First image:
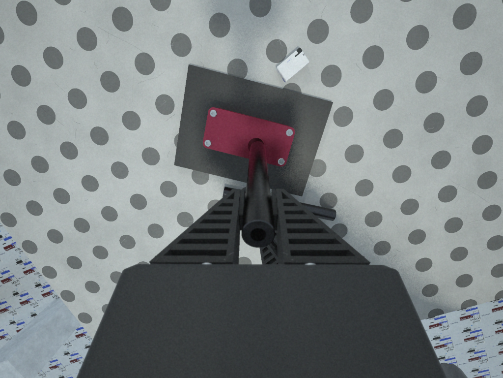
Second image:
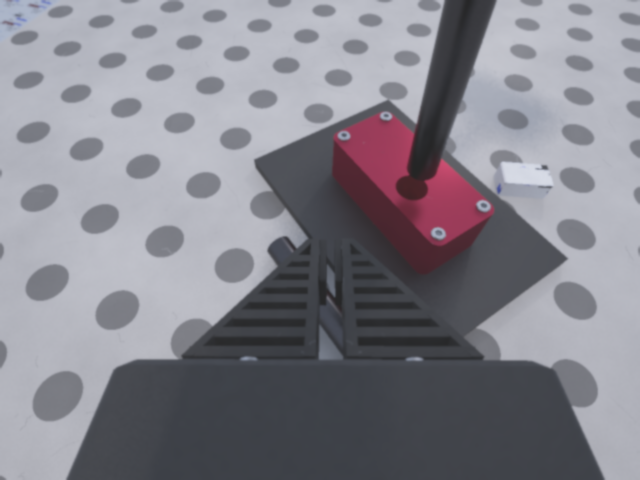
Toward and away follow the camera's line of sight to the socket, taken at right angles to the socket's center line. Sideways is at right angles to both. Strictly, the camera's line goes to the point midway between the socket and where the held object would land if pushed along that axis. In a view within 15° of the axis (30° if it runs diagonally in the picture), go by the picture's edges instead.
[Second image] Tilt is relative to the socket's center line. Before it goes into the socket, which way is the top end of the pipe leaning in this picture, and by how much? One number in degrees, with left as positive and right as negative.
2°

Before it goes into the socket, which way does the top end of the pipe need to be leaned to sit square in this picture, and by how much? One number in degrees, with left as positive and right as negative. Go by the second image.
-2°

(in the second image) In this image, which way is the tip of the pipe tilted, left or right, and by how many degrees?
Right, 2 degrees

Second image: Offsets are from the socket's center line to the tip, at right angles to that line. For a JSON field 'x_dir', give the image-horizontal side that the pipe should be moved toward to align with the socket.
left

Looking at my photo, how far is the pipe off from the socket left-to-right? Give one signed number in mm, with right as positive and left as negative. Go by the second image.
+2 mm

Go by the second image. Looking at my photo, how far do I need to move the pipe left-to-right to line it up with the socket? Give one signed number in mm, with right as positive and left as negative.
-2 mm

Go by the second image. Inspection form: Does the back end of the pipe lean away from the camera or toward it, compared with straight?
The back end leans 7° toward the camera.
